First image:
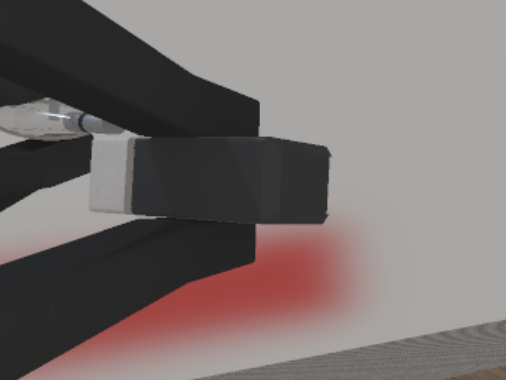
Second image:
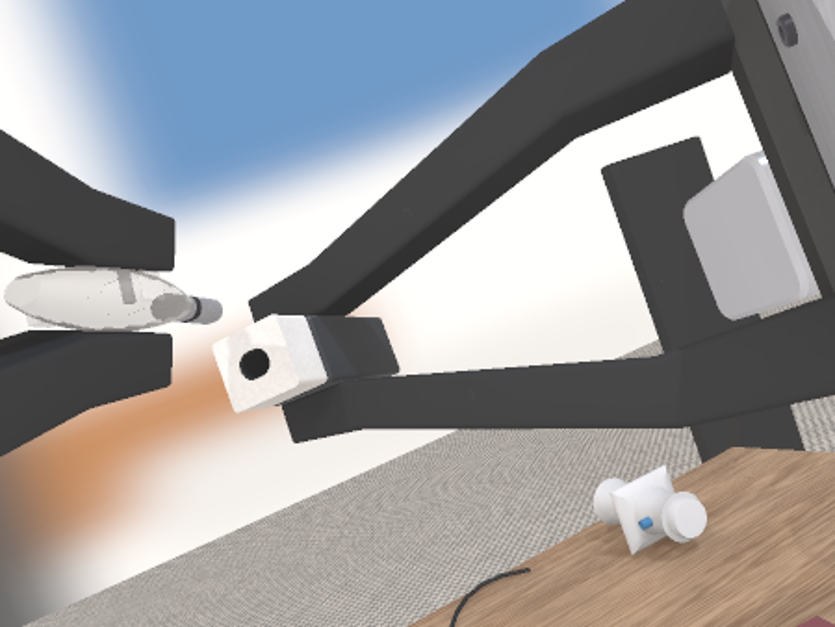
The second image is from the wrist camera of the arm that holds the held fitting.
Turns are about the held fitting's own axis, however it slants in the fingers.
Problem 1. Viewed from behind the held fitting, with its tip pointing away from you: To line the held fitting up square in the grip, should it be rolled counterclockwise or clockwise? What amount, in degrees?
Clockwise, 20 deg
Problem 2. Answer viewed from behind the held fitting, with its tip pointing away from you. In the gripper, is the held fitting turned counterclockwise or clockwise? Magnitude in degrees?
Counterclockwise, 20 deg
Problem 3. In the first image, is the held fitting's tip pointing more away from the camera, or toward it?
Toward
